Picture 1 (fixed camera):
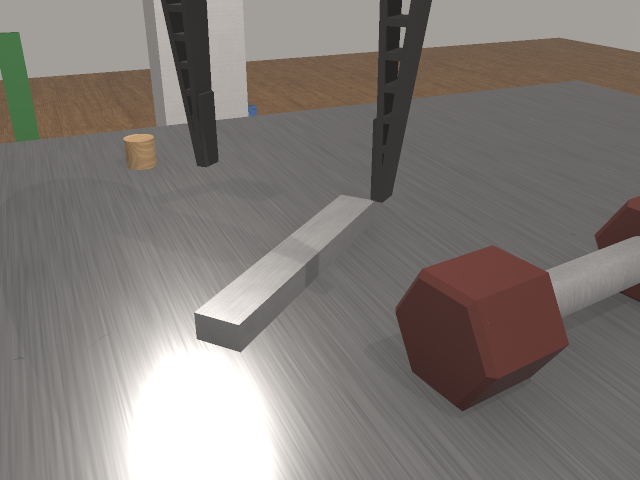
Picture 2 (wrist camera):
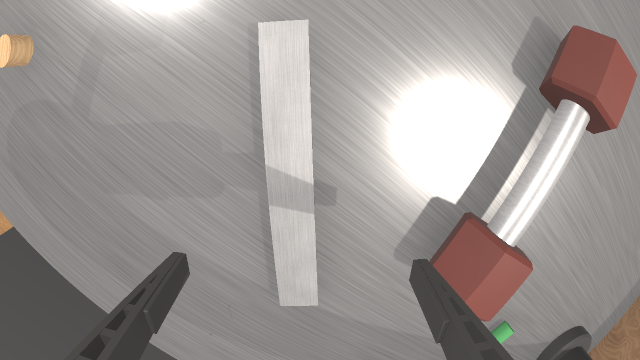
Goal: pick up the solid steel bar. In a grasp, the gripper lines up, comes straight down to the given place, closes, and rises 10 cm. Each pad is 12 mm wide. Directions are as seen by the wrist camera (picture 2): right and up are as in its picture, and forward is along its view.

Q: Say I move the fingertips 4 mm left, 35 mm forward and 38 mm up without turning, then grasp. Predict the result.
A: The fingers miss it, and close on air.

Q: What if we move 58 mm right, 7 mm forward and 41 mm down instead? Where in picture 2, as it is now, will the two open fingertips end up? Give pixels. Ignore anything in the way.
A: [314, 340] and [496, 324]

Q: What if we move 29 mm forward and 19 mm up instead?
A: [208, 216] and [396, 221]

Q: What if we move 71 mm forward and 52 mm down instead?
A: [234, 306] and [378, 309]

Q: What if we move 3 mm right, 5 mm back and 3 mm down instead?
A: [191, 274] and [420, 279]
